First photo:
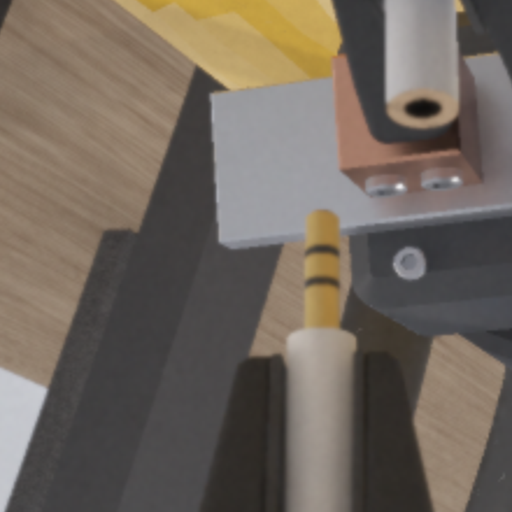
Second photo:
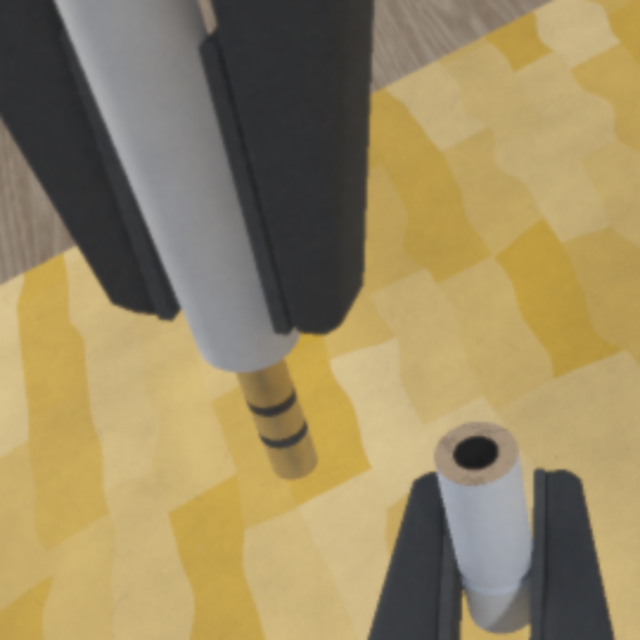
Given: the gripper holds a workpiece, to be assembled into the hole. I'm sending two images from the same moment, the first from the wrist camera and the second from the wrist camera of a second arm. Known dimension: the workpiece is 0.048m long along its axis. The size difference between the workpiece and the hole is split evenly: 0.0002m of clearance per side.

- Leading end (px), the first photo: [322, 214]
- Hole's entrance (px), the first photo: [422, 108]
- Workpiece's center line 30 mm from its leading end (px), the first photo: [321, 495]
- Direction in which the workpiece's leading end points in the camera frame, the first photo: [-0.04, -0.95, 0.32]
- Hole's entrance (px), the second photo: [476, 453]
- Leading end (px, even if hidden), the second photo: [296, 466]
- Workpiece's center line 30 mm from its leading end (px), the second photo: [179, 141]
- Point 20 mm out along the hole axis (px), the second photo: [442, 274]
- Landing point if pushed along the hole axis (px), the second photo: [315, 519]
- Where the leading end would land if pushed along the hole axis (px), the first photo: [323, 157]

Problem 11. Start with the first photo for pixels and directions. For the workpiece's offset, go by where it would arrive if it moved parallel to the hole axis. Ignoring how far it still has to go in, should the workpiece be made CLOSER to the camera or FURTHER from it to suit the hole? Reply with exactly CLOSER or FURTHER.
CLOSER

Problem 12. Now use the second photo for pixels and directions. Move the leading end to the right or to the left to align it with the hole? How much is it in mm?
Right, 14.0 mm
